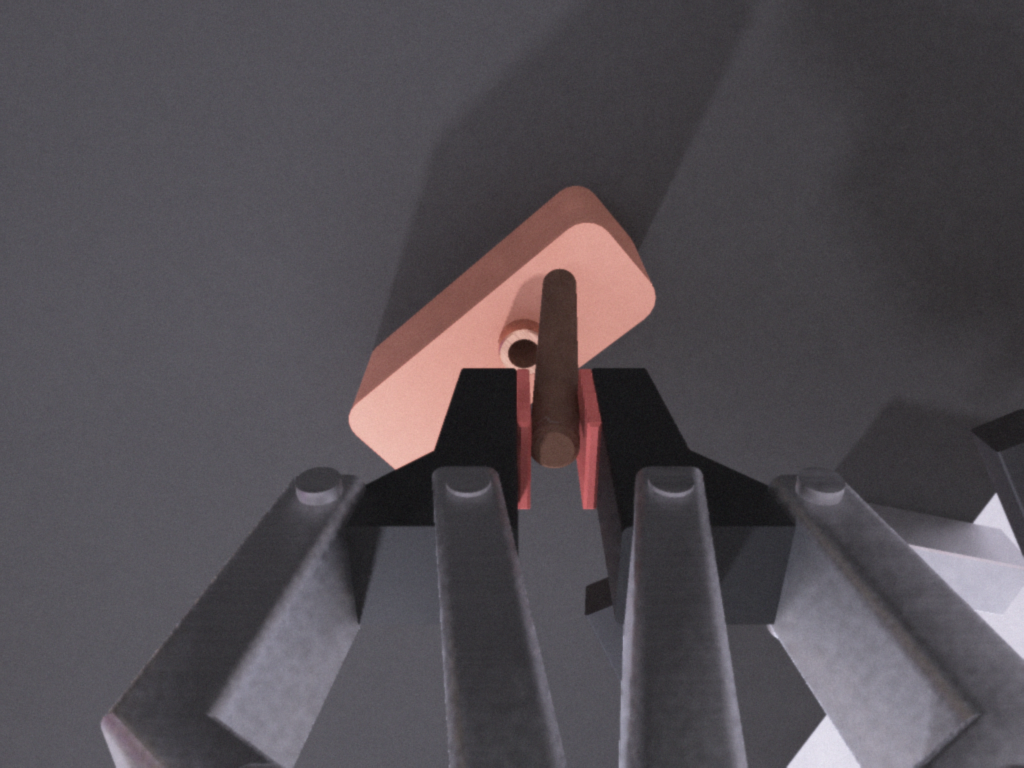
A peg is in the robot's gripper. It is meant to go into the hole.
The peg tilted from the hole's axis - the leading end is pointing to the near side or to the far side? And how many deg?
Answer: Far side, 1°
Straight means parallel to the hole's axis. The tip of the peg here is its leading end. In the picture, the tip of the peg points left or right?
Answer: right
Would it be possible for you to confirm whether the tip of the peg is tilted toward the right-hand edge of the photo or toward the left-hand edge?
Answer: It is tilted toward the right-hand edge.
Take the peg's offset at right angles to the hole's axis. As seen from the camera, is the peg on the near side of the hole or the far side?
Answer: near
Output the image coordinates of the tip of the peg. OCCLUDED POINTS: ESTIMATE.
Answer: (559, 283)
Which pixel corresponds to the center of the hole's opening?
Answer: (524, 353)
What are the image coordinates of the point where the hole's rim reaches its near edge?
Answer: (522, 339)
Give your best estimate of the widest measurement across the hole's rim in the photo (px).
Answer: 33 px
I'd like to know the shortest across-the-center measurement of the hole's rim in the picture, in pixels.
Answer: 29 px
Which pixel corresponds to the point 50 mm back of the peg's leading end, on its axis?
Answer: (555, 414)
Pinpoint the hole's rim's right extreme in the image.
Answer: (540, 352)
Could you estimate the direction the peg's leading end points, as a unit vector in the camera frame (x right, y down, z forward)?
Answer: [0.07, -0.47, 0.88]
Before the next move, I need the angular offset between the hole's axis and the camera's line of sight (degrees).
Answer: 26°
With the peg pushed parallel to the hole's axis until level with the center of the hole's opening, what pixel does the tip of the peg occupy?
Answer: (558, 275)
